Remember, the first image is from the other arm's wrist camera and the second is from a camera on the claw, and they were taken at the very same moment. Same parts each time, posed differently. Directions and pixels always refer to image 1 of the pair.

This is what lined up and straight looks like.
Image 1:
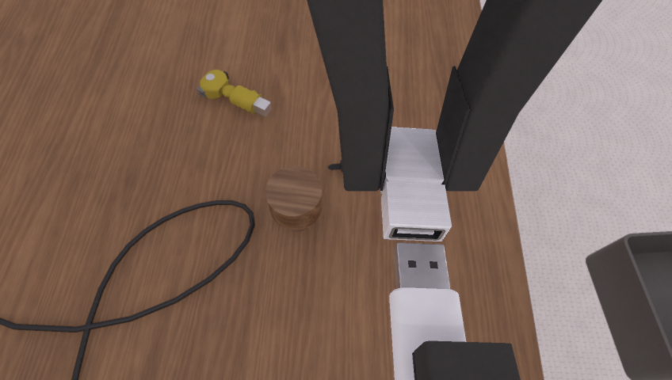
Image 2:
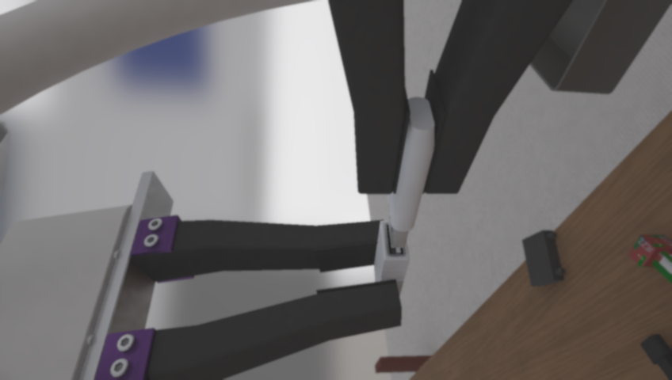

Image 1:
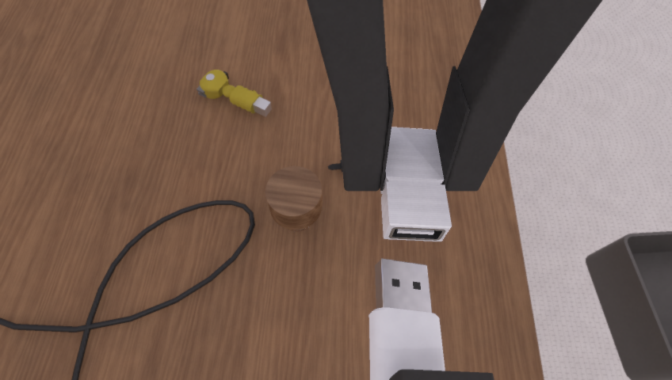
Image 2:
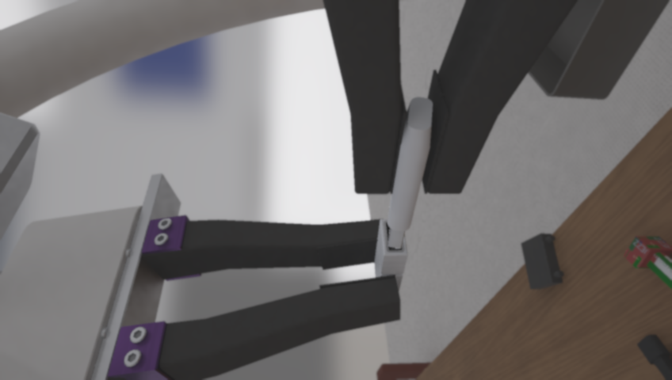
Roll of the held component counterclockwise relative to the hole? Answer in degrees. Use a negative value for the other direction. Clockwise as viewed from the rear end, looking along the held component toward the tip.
-11.9
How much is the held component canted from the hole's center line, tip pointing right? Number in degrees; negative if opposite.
+1.0
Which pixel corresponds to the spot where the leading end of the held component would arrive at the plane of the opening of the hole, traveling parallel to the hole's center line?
(398, 231)
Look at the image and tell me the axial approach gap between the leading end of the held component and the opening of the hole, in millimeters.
9

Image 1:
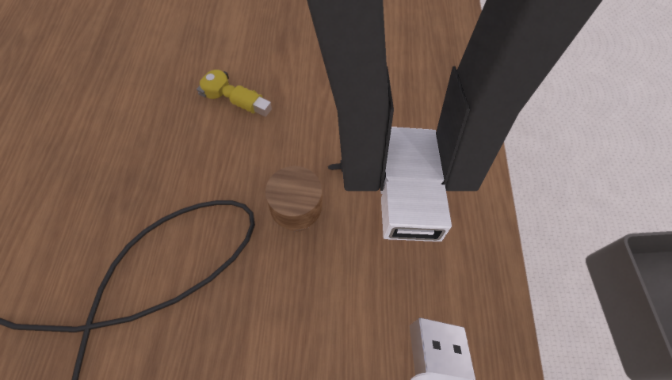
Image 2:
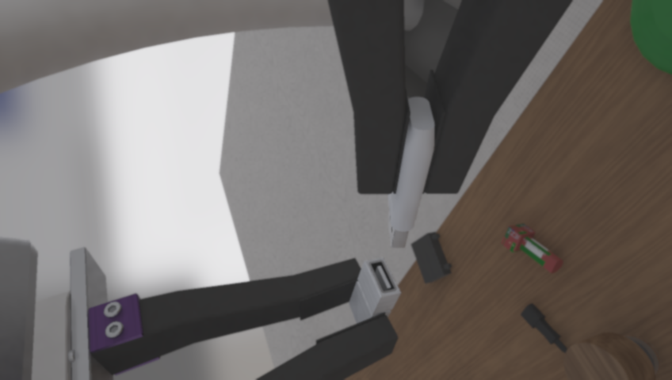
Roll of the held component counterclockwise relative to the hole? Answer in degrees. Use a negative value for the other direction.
-18.5
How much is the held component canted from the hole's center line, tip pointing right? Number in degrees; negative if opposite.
-2.1
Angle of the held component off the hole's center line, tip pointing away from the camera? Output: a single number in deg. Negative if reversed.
+9.8
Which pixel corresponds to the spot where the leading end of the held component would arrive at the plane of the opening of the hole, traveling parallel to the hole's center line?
(425, 233)
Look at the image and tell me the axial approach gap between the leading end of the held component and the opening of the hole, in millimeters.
23
